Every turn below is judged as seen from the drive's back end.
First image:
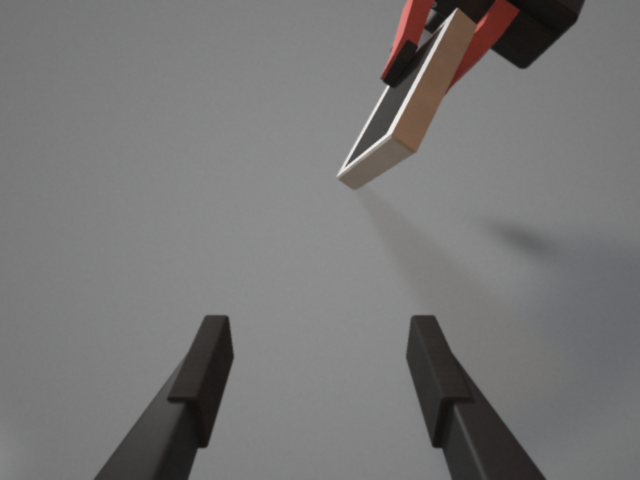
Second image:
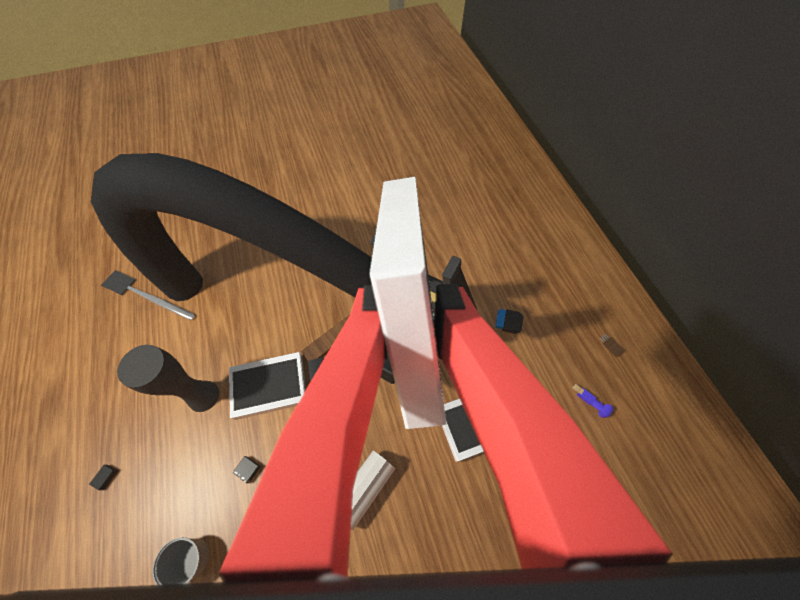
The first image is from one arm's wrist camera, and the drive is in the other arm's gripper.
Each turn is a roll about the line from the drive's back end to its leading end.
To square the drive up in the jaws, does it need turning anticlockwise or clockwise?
clockwise
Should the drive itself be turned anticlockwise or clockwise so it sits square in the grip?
clockwise
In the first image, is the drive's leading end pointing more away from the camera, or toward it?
toward
